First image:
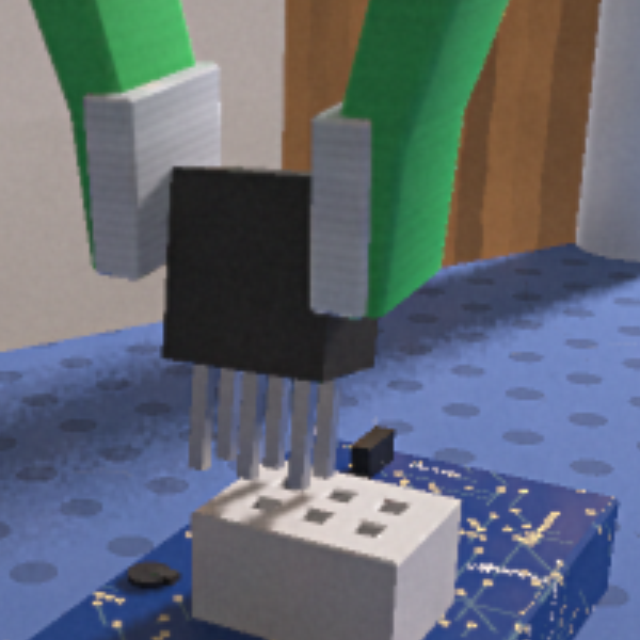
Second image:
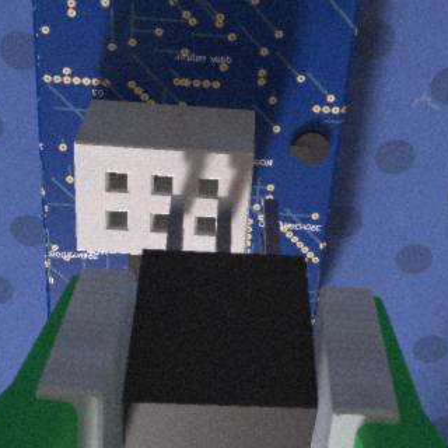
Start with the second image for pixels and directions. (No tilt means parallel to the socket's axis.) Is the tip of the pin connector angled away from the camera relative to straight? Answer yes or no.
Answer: no

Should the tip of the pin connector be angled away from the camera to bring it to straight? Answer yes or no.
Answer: yes

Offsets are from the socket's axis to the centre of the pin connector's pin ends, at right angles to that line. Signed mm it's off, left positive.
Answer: -11.0 mm

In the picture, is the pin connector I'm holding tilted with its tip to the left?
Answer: Yes

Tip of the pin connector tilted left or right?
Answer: Left

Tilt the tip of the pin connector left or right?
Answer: Right
